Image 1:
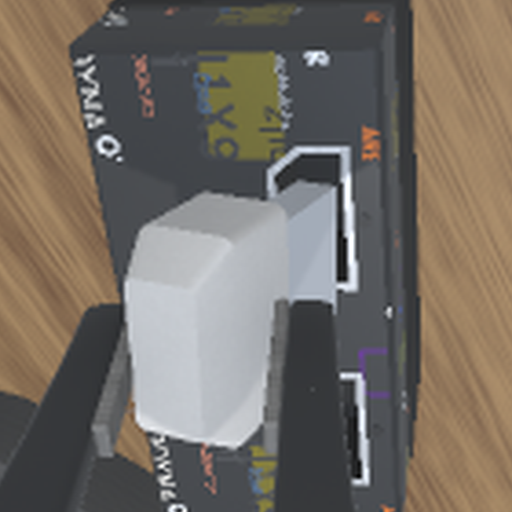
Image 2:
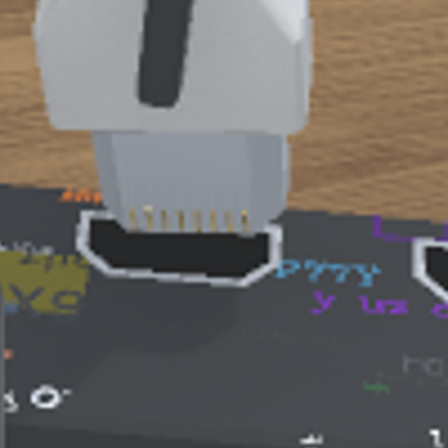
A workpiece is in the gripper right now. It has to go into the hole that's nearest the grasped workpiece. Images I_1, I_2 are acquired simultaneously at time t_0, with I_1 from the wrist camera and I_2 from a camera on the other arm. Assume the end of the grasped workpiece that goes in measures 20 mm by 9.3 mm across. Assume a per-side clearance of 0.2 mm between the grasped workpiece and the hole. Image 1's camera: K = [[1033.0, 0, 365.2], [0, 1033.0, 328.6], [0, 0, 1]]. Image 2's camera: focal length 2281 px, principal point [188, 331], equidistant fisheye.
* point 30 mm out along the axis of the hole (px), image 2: [195, 11]
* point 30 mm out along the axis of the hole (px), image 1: [275, 332]
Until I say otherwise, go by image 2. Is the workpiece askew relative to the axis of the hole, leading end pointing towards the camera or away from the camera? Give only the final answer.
away
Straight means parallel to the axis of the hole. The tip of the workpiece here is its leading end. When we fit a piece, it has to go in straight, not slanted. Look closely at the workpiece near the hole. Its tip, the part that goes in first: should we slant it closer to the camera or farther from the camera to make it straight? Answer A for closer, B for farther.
A
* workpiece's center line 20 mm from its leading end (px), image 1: [236, 305]
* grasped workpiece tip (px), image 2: [195, 201]
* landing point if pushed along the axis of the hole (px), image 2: [191, 250]
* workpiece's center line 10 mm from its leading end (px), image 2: [187, 139]
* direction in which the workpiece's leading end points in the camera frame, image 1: [0.37, -0.40, 0.84]
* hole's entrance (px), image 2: [178, 249]
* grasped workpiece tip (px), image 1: [305, 250]
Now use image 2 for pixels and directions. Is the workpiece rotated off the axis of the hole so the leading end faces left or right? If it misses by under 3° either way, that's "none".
right
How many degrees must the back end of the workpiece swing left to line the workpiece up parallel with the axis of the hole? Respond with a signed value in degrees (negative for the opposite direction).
-7
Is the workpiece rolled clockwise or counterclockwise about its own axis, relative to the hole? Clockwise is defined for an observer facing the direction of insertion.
clockwise
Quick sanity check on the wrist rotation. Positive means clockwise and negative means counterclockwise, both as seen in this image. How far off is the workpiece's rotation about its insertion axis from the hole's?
2°
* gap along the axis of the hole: 6.5 mm
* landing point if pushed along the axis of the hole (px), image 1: [312, 229]
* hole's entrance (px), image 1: [312, 220]
